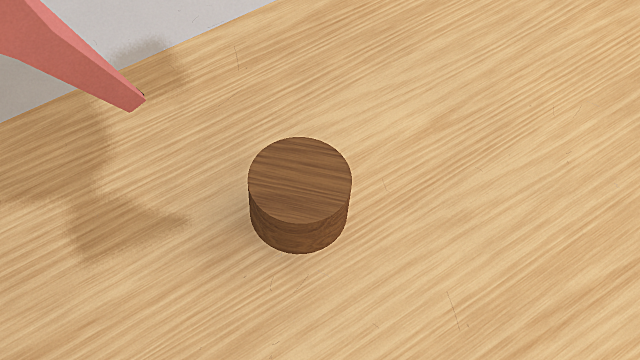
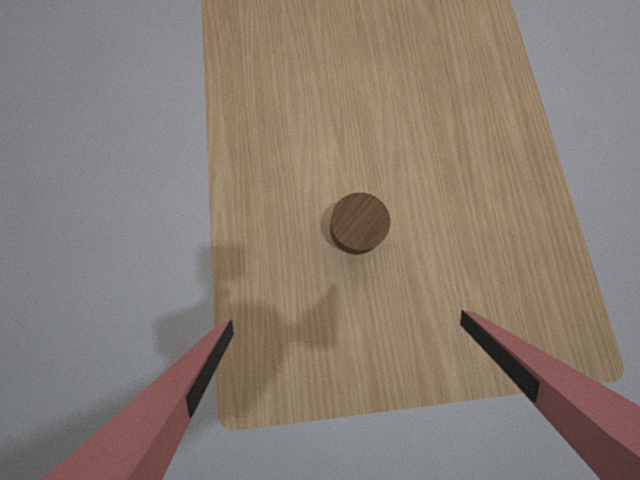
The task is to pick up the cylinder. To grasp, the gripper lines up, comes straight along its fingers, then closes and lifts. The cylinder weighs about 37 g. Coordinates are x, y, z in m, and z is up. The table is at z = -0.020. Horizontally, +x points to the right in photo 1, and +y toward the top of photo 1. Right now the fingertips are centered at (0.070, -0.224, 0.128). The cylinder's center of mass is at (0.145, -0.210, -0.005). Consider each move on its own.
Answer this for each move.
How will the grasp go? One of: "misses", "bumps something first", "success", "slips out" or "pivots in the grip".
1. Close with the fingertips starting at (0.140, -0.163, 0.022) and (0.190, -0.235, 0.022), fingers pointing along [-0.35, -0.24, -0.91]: misses
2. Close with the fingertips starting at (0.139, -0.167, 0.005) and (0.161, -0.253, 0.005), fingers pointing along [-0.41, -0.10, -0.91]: success
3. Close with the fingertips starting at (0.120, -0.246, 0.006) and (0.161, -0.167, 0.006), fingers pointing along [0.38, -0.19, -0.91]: success
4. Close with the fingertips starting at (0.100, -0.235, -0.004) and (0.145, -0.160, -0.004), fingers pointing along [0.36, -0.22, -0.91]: slips out
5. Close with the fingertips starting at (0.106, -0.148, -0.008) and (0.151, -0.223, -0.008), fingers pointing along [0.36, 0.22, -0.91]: bumps something first
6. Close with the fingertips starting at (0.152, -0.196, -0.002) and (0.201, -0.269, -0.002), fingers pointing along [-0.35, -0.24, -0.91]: bumps something first
